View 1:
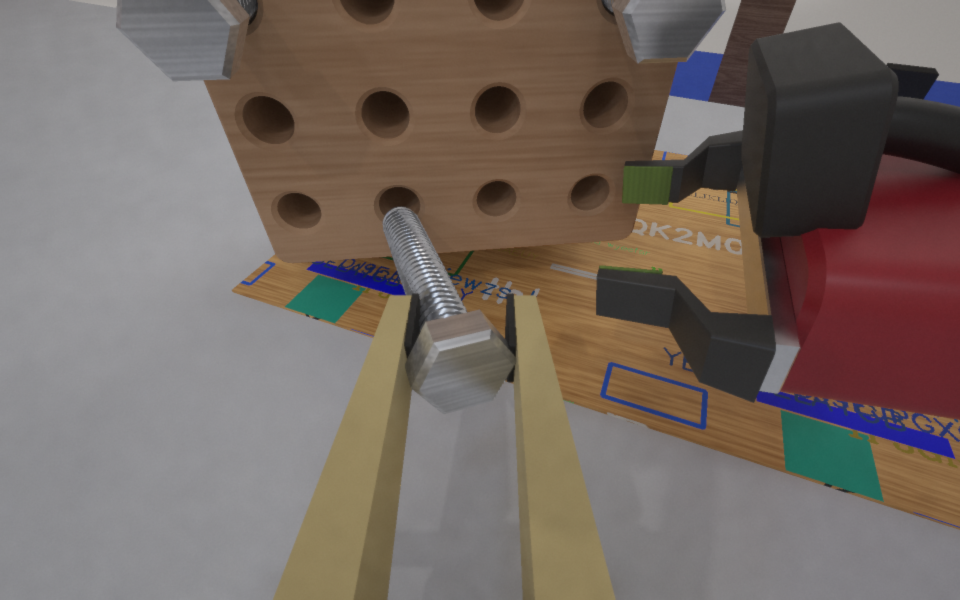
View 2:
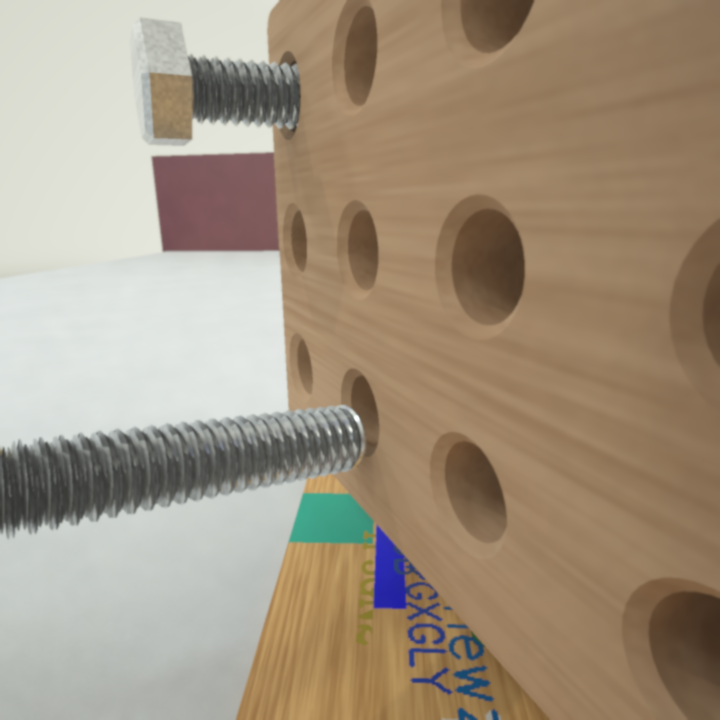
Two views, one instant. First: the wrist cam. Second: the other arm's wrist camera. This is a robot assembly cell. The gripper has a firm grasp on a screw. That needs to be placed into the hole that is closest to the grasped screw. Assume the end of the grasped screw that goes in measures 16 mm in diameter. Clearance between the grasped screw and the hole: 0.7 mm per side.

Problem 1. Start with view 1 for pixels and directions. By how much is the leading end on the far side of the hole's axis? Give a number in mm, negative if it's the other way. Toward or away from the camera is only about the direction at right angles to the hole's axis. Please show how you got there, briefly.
View 1: leading end at (400, 223), hole at (399, 207)
View 2: leading end at (347, 437), hole at (358, 412)
Let g be the gap along the axis, d the offset away from view 1's camera, and s the offset to the right in view 1
s ≈ 0.7 mm
In view 1 it looks 6.6 mm out along the axis: 0.53 g + 0.85 d = 6.6
In view 2 it looks 3.7 mm out along the axis: 0.92 g + 0.22 d - 0.33 s = 3.7
Solving: g = 2.8 mm, d = 6.0 mm
Answer: 6.0

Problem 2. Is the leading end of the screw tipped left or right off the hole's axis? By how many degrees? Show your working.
Leading end at (400, 223)
50 mm back along its center line: (425, 280)
If it were straight, that would be at (396, 303)
The difference has a component of 27.0 px right
At about 2.92 px/mm, that's 27.0 / 2.92 = 9.2 mm
Its back end leans asin(9.2 / 50) = 11° that way, so its leading end points left
Answer: 11° left

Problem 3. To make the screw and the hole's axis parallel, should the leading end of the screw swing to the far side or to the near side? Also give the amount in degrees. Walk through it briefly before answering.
Leading end at (400, 223)
50 mm back along its center line: (425, 280)
If it were straight, that would be at (396, 303)
The difference has a component of 20.8 px to the near side
At about 2.14 px/mm, that's 20.8 / 2.14 = 9.7 mm
Its back end leans asin(9.7 / 50) = 11° that way, so its leading end points to the far side
Answer: 11° to the near side
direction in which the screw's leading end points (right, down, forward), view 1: [-0.32, -0.53, 0.79]
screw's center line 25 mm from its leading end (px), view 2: (254, 451)
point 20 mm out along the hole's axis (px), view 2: (278, 428)
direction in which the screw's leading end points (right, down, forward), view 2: [0.78, -0.03, 0.63]
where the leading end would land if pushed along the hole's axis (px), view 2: (358, 435)
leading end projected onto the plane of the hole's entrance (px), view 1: (400, 219)
